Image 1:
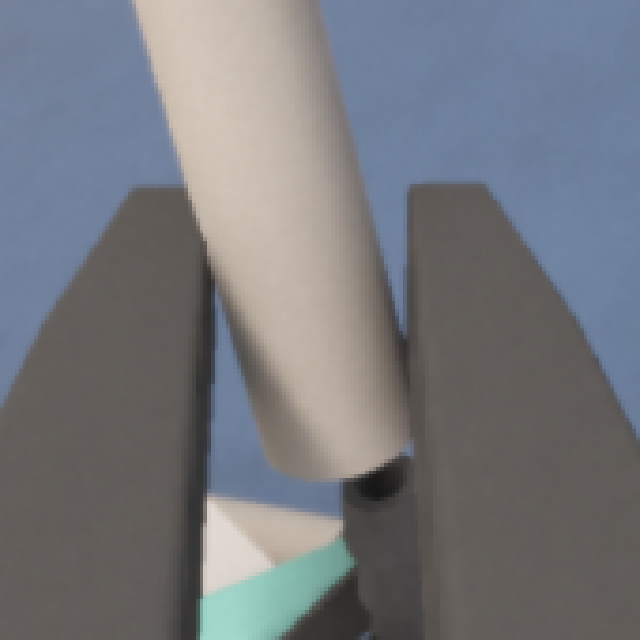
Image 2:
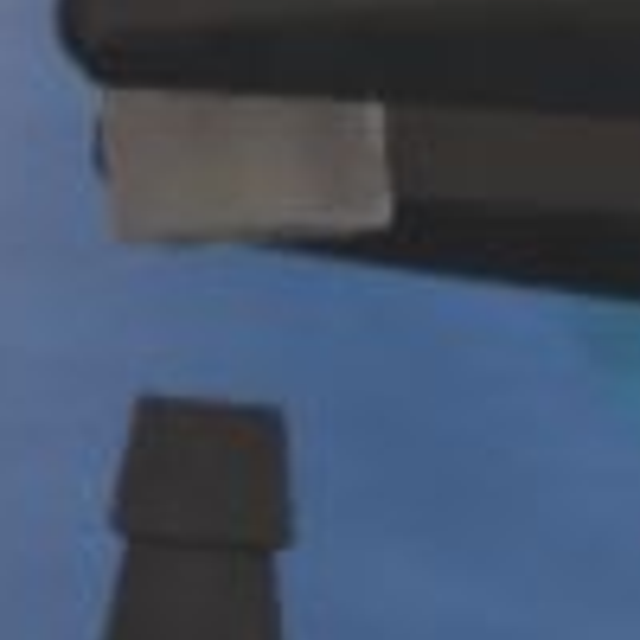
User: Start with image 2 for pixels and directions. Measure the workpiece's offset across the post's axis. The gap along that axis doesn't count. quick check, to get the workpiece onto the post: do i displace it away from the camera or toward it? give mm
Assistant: away from the camera, 1.8 mm
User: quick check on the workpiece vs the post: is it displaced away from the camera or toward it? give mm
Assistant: toward the camera, 1.8 mm
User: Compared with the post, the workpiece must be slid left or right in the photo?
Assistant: Left
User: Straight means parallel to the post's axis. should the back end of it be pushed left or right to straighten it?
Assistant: right
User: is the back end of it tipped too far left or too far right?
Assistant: left
